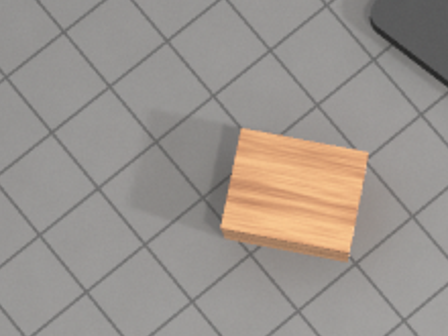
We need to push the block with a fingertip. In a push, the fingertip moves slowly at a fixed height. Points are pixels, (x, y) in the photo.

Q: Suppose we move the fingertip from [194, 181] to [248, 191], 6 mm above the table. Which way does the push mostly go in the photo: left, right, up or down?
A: right

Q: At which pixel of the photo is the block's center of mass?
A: [295, 196]

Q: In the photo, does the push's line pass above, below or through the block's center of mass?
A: Through it

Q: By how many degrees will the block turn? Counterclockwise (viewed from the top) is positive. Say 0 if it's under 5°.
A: 0
